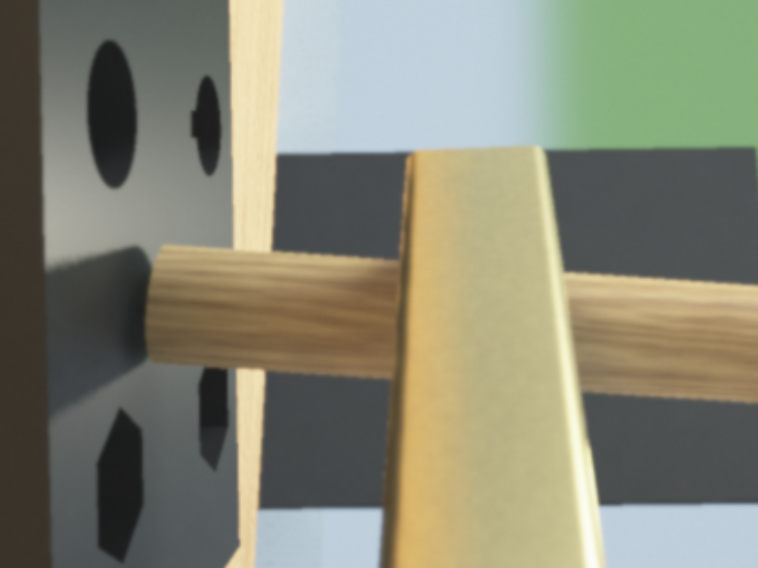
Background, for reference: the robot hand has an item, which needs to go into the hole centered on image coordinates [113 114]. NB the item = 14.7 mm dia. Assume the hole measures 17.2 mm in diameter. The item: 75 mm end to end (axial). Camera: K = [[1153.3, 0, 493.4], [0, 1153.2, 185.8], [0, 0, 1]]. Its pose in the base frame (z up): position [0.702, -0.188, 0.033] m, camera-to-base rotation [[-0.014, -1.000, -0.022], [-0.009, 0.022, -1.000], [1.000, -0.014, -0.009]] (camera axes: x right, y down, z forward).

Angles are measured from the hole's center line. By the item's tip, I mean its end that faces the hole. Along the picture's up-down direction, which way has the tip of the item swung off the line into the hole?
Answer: Upward
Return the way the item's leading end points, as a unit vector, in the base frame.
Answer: [0.09, 0.06, -0.99]
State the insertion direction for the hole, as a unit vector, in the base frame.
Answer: [0.00, 0.00, -1.00]
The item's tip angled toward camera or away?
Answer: toward
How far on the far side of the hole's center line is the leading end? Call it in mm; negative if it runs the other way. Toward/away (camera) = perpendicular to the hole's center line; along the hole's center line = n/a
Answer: 11.2
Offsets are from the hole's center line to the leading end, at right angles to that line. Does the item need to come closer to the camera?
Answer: Yes.
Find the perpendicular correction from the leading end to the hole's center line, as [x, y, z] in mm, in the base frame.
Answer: [23.0, 10.2, 0.0]
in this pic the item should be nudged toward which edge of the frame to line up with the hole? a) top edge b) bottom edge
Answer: a
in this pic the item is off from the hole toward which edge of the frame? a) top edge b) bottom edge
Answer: b
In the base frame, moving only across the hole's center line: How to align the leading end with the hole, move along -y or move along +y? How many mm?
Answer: +y, 10.2 mm
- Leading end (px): (160, 303)
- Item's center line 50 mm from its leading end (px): (560, 330)
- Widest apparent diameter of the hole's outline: 149 px
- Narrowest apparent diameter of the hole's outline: 50 px
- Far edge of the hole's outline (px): (137, 120)
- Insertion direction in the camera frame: [-1.00, 0.01, 0.01]
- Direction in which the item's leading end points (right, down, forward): [-1.00, -0.07, -0.05]
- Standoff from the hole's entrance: 1.9 mm
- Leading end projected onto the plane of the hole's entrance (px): (145, 303)
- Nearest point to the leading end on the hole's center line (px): (130, 114)
